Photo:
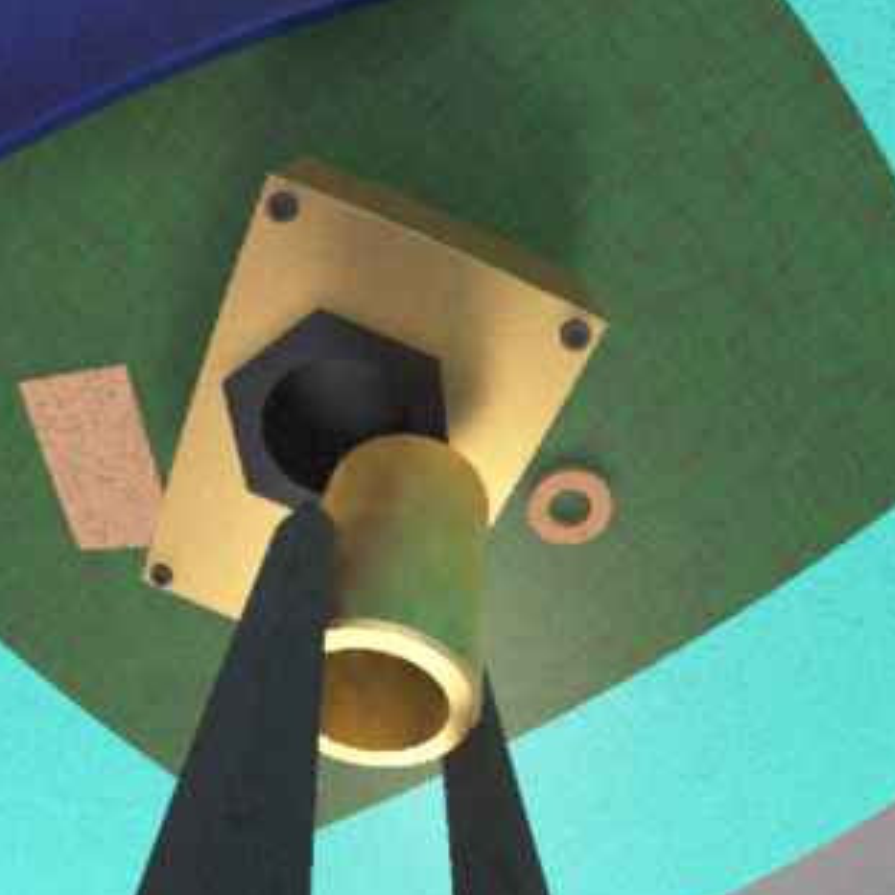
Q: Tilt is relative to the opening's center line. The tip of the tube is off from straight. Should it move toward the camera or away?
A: away

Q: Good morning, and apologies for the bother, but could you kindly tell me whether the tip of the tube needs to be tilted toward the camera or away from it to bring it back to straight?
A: Away

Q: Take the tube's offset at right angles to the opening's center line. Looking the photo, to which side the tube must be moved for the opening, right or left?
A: Left

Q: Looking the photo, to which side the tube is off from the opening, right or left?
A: Right

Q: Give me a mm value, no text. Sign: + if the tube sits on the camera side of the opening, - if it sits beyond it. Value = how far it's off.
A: -5.0

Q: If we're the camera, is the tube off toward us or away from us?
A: away from us

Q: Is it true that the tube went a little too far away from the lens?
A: Yes
